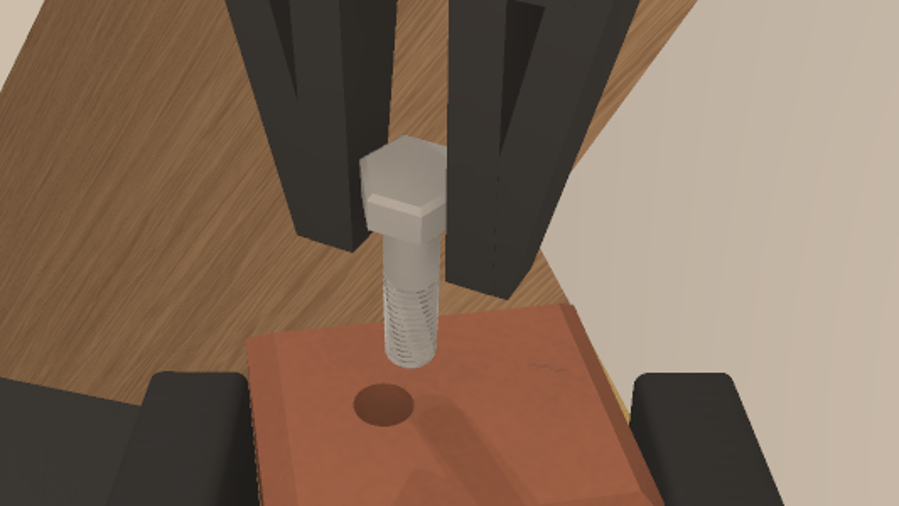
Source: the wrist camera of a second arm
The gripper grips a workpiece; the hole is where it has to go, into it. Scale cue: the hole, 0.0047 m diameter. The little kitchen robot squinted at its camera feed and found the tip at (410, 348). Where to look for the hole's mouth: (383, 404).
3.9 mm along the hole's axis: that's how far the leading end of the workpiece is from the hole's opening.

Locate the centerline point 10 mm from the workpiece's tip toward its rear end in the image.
(411, 264)
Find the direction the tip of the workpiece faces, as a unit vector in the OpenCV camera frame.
[0.00, 0.61, 0.79]
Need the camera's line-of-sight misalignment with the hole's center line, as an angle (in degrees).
45
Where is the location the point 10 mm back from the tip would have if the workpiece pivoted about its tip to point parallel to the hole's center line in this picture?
(414, 242)
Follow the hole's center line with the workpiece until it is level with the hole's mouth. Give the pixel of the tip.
(409, 385)
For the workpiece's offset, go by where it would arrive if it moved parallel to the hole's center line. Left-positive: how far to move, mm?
1.9 mm
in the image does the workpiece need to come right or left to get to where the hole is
left
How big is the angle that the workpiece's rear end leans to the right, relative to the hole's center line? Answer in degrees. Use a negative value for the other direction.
-1
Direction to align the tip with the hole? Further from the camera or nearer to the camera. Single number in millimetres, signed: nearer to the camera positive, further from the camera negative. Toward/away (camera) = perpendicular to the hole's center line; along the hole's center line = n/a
2.1
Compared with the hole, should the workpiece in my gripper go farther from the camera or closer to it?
It should go closer to the camera.
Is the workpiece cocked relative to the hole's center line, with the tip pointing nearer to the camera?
no
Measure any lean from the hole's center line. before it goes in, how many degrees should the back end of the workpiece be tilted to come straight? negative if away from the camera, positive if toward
-13°
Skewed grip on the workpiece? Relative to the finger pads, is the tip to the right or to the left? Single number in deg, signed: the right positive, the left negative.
-6
